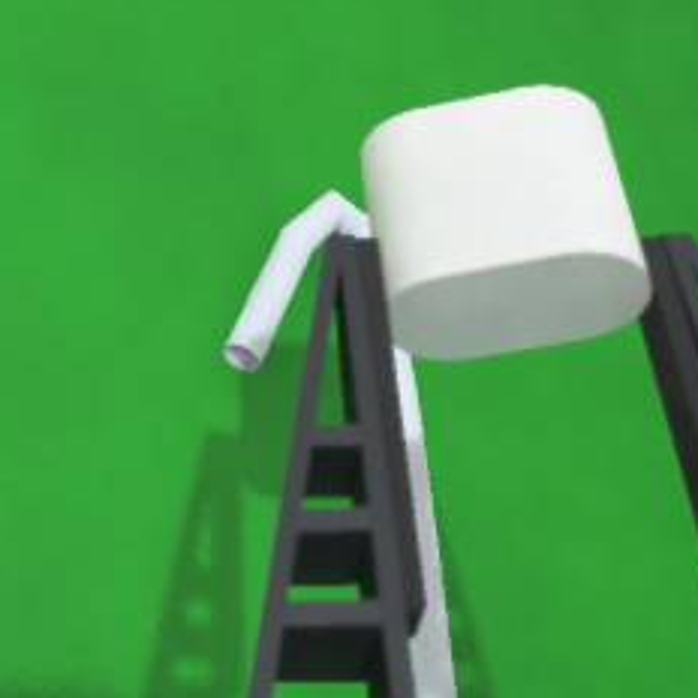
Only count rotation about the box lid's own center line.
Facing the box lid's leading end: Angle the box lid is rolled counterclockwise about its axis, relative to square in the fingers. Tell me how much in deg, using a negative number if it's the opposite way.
-19

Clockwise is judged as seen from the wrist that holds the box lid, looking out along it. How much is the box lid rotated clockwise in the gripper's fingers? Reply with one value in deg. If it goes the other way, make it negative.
-19

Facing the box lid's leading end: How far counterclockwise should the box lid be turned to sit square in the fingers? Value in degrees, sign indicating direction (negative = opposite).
+19
